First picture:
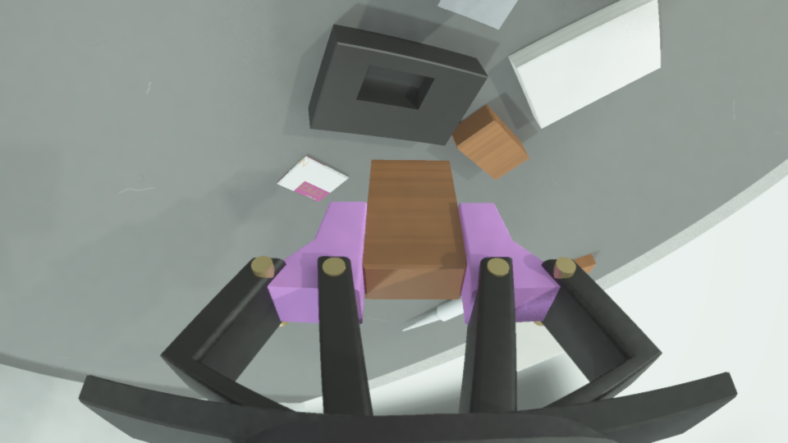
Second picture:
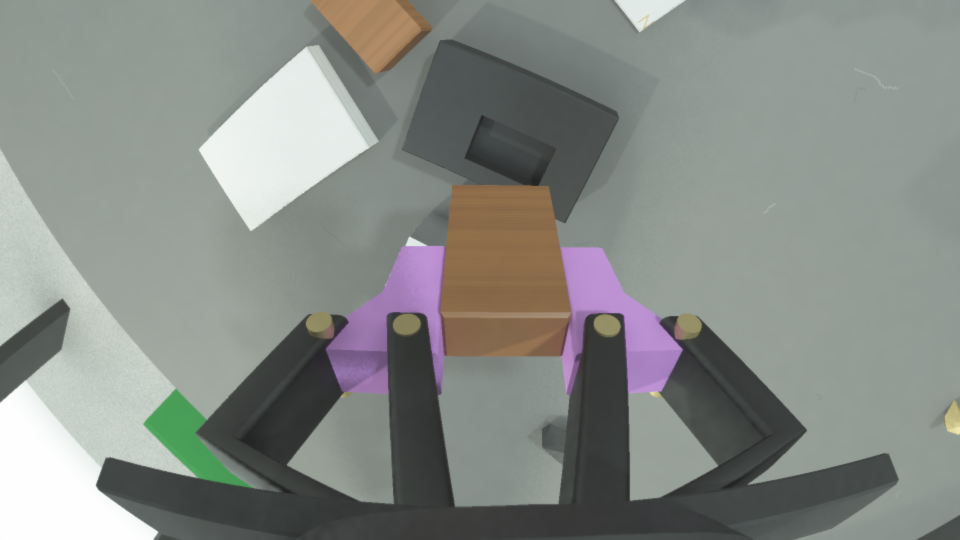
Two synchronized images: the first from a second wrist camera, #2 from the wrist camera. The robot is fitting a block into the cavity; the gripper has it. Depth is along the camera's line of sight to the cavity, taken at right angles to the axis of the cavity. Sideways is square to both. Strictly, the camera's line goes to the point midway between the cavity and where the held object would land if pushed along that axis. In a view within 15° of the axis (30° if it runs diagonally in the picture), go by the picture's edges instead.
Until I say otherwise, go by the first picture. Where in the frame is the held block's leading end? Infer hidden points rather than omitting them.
x=409, y=175

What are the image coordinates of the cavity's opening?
x=395, y=88

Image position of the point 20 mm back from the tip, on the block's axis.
x=411, y=221

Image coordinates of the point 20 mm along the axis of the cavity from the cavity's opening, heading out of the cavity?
x=407, y=123

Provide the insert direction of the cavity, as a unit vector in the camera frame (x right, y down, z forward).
[-0.21, -0.82, 0.54]

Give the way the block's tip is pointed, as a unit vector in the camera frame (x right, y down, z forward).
[0.01, -0.67, 0.74]

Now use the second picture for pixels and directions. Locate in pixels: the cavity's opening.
x=509, y=153

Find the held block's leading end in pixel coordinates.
x=499, y=205

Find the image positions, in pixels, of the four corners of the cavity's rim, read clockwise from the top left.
x=481, y=114, x=556, y=148, x=536, y=190, x=464, y=158

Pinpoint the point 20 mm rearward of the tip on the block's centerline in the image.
x=502, y=259

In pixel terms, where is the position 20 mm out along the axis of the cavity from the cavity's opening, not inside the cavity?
x=498, y=170

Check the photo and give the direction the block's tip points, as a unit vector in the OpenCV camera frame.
[0.01, -0.67, 0.74]

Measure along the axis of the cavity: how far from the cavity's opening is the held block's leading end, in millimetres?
44.4 mm

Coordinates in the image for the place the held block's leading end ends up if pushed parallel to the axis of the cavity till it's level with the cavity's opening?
x=524, y=158

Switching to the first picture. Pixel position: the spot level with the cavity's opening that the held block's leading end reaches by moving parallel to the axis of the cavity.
x=382, y=87

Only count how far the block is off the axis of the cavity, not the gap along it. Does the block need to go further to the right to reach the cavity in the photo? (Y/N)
Y

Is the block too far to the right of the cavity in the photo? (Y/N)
N

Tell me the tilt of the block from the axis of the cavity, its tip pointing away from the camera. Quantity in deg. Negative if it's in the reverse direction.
17

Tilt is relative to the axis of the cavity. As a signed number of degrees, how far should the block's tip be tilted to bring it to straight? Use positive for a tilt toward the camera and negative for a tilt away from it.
+17°

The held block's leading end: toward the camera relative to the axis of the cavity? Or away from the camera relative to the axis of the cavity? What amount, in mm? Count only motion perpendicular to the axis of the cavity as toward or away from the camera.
Toward, 2.6 mm

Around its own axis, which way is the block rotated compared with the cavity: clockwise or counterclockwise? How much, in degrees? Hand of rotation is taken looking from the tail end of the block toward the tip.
Counterclockwise, 20°

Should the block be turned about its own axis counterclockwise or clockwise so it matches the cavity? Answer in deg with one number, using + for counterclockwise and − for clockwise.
-20

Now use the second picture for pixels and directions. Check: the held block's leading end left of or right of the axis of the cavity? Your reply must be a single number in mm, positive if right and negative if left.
5.1

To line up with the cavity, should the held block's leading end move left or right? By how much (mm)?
Left, 5.1 mm
